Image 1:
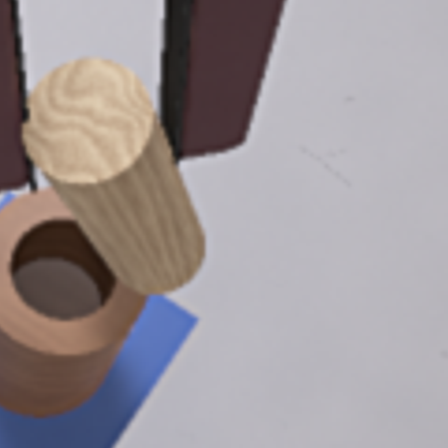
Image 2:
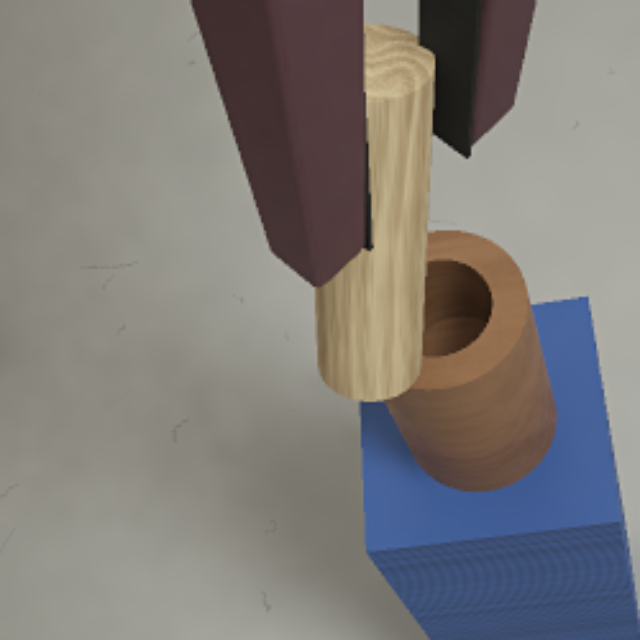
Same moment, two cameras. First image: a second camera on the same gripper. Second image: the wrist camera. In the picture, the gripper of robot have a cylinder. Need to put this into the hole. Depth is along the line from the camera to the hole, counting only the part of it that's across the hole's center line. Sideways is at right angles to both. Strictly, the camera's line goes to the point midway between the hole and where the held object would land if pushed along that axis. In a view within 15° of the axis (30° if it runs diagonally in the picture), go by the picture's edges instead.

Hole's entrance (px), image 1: (64, 268)
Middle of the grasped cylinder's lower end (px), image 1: (156, 246)
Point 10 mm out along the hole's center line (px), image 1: (74, 238)
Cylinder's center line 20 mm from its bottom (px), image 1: (126, 193)
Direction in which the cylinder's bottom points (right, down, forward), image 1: [0.18, 0.23, 0.95]
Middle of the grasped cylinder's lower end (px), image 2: (369, 361)
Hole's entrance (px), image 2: (437, 307)
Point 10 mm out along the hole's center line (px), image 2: (421, 263)
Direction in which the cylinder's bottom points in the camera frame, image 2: [-0.02, 0.68, 0.73]
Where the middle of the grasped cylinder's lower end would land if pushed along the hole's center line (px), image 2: (376, 374)
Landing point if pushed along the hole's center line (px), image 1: (151, 256)

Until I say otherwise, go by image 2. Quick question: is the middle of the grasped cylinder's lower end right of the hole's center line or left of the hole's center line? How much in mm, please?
9.6 mm left

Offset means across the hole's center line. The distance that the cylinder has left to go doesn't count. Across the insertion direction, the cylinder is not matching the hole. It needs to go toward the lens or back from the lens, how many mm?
Back from the lens, 4.8 mm.

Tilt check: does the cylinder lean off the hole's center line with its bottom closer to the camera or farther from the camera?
Closer

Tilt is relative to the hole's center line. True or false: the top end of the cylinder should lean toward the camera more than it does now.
True

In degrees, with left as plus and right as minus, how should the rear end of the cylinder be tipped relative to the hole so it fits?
+17°

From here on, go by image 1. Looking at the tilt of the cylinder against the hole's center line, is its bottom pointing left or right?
Right

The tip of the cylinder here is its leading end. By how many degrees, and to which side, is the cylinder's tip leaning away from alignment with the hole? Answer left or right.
16 degrees, right
